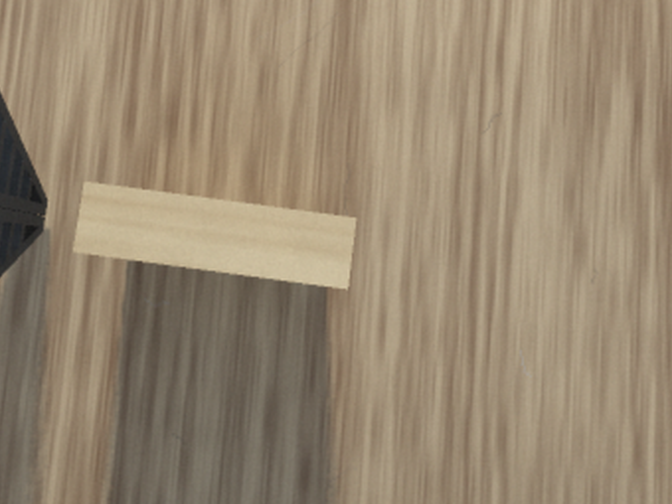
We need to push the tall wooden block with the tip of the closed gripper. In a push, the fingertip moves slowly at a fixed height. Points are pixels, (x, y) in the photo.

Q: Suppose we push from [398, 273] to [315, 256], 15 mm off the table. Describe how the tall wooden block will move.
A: It slides along with almost no turn.
